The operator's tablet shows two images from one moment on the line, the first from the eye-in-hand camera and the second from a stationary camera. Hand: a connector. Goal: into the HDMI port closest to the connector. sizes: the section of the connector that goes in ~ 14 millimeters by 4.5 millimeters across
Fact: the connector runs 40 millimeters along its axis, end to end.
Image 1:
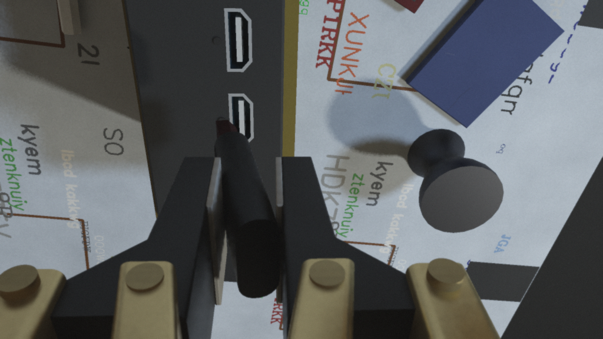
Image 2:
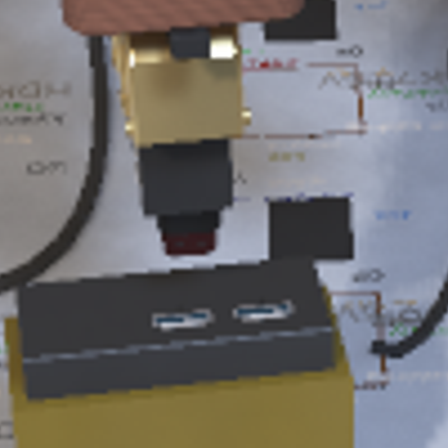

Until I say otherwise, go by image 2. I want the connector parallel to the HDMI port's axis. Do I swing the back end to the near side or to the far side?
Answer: Far side
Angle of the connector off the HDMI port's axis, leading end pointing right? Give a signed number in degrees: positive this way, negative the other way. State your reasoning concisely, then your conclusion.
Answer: Leading end at [189, 250]
10 mm back along its center line: [189, 222]
If it were straight, that would be at [187, 217]
The difference has a component of 1.4 px right
At about 3.85 px/mm, that's 1.4 / 3.85 = 0.4 mm
Its back end leans asin(0.4 / 10) = 2° that way, so its leading end points left
Final answer: -2
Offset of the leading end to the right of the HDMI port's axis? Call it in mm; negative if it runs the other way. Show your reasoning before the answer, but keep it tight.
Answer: Leading end at [189, 250], HDMI port at [182, 320]
Gap along the axis ≈ 20.2 mm
Pushed straight in, it lands at [194, 314]
Its miss has a component of 12.3 px right
Scale that way ≈ 3.74 px/mm
Offset = 12.3 / 3.74 = 3.3 mm
Final answer: 3.3
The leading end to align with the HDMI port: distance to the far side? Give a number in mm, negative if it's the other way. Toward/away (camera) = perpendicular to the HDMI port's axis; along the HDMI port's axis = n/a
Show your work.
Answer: Image 2: leading end at [189, 250], HDMI port at [182, 320]
Image 1: leading end at [227, 146], HDMI port at [241, 120]
Let g be the gap along the axis, d the offset away from image 2's camera, and s the offset to the right in image 2
s ≈ 3.3 mm
In image 2 it looks 18.2 mm out along the axis: 0.84 g + 0.55 d = 18.2
In image 1 it looks -2.6 mm across the axis (right is positive): -1.0 d - 0.06 s = -2.6
Solving: g = 20.1 mm, d = 2.4 mm
Final answer: -2.4
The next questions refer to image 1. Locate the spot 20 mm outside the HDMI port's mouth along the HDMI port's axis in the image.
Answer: [237, 158]
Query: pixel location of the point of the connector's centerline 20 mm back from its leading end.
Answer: [240, 193]
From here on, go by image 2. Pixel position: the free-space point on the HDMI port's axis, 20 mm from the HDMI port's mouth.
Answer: [177, 256]
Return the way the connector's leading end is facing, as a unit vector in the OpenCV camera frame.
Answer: [-0.04, 0.66, 0.75]
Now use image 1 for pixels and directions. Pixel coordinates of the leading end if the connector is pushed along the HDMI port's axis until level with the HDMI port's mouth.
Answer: [232, 109]
